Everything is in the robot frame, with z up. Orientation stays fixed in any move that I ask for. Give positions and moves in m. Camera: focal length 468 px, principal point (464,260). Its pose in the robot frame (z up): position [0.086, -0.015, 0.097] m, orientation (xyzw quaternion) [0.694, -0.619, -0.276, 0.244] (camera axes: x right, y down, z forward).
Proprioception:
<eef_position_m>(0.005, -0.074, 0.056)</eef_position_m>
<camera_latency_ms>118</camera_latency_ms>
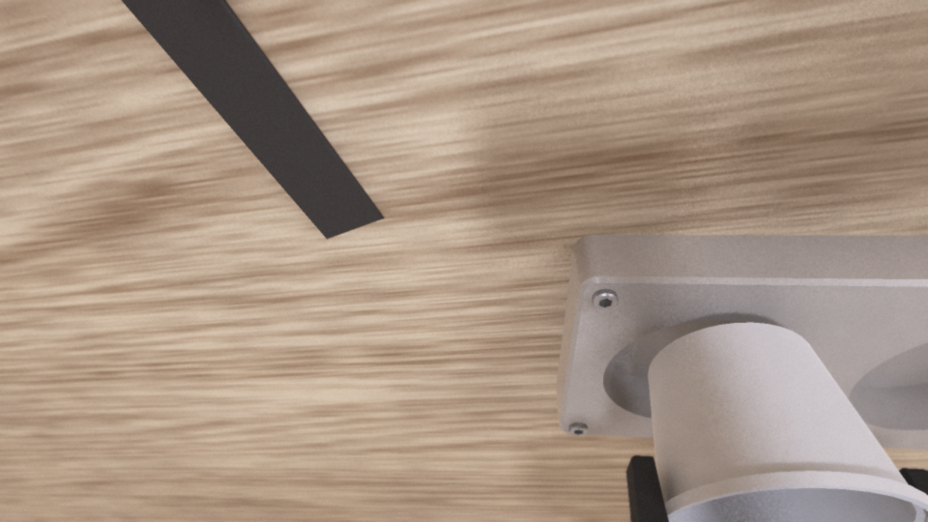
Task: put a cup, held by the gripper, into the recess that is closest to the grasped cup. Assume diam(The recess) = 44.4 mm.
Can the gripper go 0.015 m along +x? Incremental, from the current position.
(0.015, 0.000, 0.000)

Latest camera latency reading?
118 ms

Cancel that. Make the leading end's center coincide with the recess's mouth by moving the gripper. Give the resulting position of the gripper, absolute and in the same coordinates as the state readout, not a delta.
(-0.009, -0.075, 0.049)
